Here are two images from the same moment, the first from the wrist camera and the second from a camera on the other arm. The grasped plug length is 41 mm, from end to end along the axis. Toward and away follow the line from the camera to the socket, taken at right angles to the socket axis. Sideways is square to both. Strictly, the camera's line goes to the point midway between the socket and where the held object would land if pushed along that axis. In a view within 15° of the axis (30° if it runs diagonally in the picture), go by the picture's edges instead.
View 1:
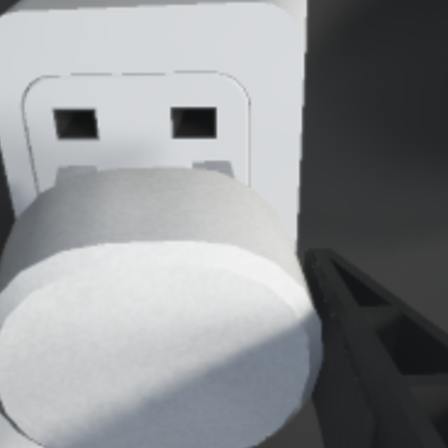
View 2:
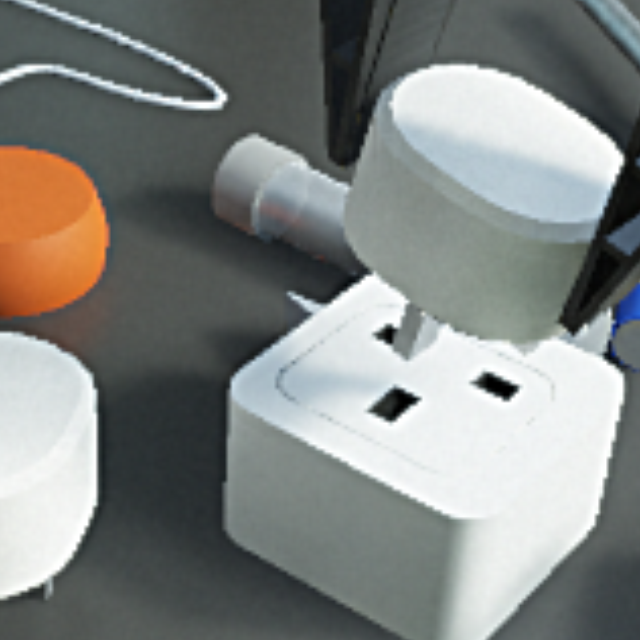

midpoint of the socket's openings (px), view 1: (138, 171)
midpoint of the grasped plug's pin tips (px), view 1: (146, 224)
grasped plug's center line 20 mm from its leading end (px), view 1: (148, 286)
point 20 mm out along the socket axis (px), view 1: (116, 223)
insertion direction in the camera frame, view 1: [0.18, -0.60, 0.78]
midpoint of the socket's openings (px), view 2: (416, 385)
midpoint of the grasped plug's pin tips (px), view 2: (437, 330)
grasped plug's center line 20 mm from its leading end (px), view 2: (471, 243)
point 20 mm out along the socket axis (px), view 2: (428, 294)
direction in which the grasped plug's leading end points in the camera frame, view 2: [-0.25, 0.70, 0.67]
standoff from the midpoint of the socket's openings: 15.7 mm
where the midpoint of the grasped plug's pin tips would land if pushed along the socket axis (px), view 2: (428, 401)
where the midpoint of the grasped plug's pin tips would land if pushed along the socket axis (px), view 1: (161, 184)
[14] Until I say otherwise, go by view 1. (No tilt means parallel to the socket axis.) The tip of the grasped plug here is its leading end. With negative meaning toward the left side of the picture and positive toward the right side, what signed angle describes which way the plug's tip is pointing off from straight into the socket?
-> -10°
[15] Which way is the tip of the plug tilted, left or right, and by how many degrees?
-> Left, 10 degrees
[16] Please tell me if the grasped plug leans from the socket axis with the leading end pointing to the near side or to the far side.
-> far side
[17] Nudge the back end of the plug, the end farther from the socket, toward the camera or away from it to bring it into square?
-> Away from it
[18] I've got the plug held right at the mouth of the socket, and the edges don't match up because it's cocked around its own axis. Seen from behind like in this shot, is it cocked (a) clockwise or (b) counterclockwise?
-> a
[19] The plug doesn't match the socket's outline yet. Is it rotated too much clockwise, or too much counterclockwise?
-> It's rotated too much clockwise.
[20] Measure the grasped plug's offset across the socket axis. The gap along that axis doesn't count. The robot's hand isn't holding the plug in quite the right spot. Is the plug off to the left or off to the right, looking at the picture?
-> It's off to the right.
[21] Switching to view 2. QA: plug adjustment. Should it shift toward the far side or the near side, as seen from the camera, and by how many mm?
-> Far side, 4.3 mm
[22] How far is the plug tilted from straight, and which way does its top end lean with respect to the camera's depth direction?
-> 5 degrees, top end toward the camera
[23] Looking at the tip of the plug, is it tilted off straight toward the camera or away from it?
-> Away
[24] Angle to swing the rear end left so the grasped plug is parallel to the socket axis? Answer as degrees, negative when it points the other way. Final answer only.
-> 10
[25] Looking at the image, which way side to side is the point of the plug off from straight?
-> Left
